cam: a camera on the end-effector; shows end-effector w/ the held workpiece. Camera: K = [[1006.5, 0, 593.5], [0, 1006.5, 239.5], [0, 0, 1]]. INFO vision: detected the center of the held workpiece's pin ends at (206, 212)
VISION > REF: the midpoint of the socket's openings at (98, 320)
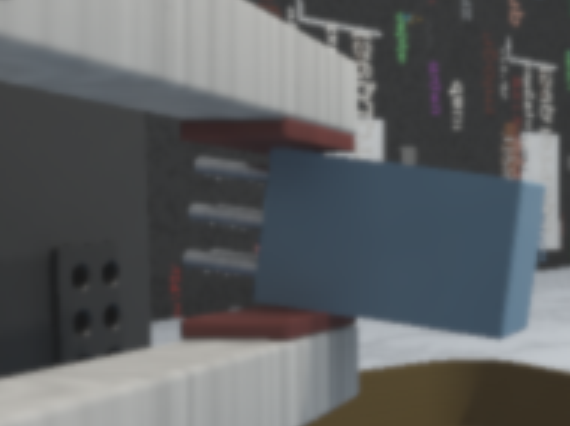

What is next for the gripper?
Tilt the held workpiece's tail end 8 deg toward the top of the picture, pivoting on its tip. Turn it 2 deg anticlockwise, as seen from its tail end. Shift the held workpiece 12.1 mm toward the bottom of the picture. Then guide it straight in.
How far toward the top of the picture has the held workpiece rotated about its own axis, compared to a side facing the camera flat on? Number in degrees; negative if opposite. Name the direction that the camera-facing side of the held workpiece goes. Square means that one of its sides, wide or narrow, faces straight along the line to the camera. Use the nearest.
-4
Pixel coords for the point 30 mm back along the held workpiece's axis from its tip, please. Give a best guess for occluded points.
(464, 250)
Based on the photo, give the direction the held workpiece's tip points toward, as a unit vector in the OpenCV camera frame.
[-0.98, -0.14, 0.16]
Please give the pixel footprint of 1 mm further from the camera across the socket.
5.8
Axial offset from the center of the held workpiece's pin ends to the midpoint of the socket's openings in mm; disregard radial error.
13.6 mm
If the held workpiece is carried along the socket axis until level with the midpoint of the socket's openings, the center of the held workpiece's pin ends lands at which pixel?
(97, 213)
